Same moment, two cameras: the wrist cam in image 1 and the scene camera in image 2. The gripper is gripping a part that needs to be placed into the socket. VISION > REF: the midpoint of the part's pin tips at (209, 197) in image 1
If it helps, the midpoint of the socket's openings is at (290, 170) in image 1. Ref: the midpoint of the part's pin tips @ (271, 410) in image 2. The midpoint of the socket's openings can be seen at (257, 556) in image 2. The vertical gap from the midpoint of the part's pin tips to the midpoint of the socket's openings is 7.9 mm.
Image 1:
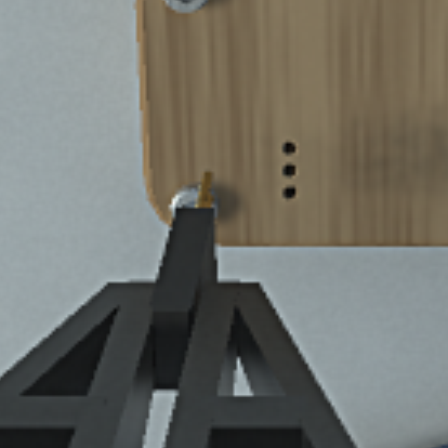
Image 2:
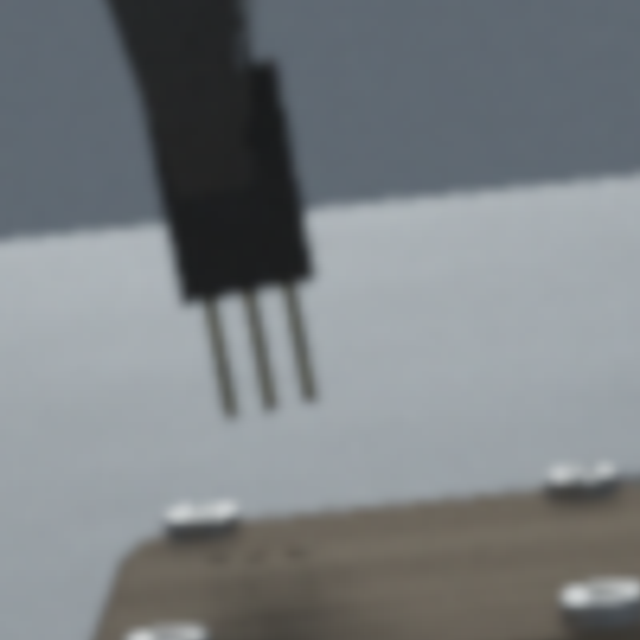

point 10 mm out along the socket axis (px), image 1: (283, 222)
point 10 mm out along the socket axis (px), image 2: (239, 398)
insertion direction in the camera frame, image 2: [0.12, 0.97, 0.20]
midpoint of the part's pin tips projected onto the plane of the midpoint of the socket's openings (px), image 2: (285, 533)
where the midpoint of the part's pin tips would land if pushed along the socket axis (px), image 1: (218, 157)

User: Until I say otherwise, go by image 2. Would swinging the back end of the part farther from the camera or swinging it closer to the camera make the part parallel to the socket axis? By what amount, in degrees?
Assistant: 1.2° closer

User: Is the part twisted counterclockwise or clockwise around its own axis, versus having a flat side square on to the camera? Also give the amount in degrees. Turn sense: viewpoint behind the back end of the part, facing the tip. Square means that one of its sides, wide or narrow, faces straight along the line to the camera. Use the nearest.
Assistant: Hard to tell from this view: probably between 30.0° clockwise and 2.0° counterclockwise. A closer look or another angle would help.

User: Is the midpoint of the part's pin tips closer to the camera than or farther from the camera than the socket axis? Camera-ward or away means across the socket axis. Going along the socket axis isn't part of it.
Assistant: farther

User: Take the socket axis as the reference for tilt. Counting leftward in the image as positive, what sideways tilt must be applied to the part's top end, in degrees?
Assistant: -4.2°
